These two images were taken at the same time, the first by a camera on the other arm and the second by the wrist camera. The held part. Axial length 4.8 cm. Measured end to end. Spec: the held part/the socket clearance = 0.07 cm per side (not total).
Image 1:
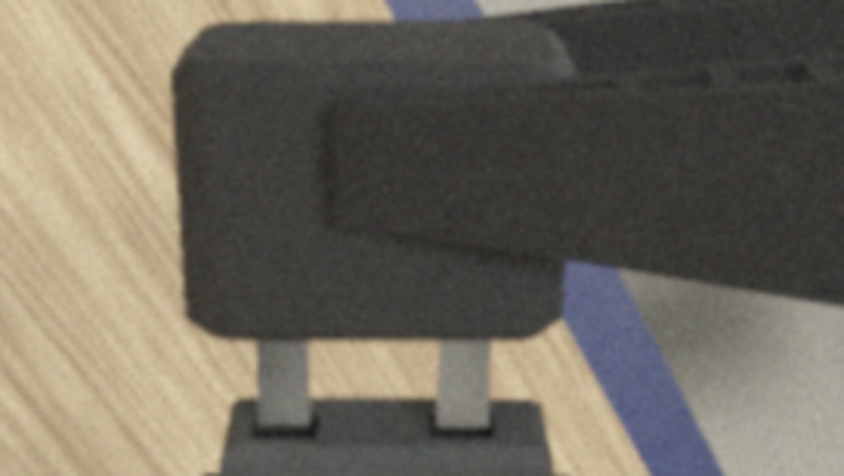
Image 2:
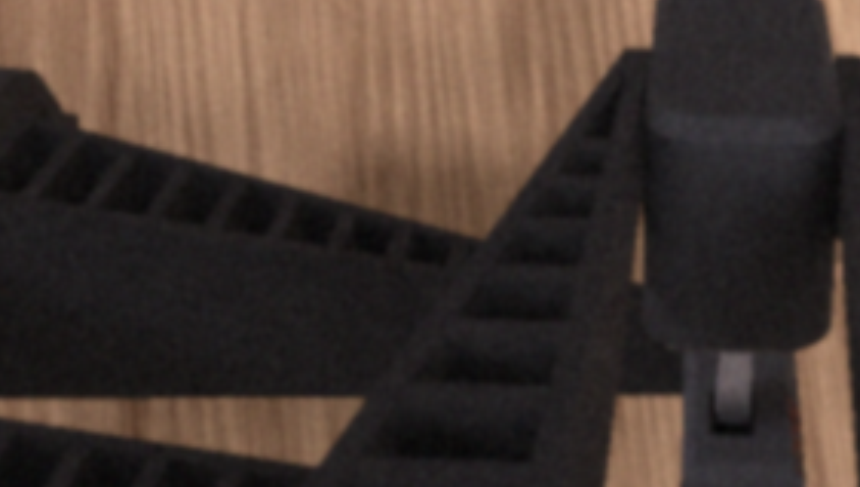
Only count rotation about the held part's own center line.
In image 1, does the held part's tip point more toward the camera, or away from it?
away
